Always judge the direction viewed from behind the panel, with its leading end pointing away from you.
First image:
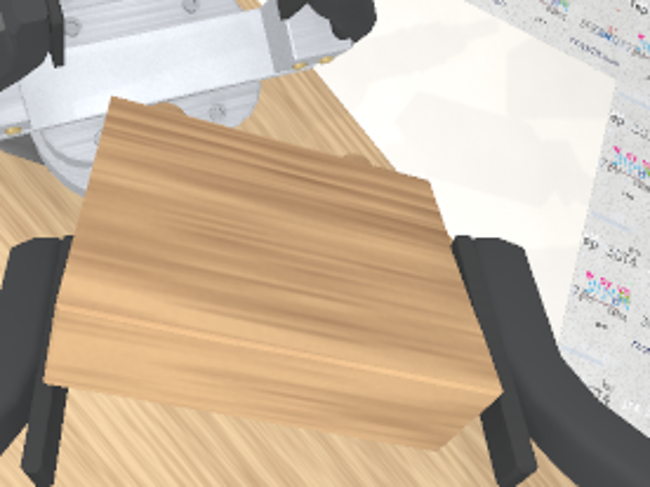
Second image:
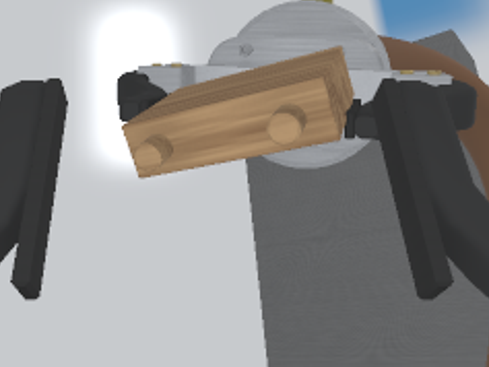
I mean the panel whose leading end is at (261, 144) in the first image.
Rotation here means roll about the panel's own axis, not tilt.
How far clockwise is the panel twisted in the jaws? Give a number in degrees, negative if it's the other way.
17

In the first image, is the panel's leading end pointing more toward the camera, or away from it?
Away

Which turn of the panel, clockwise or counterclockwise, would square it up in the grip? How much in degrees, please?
Counterclockwise, 17 degrees
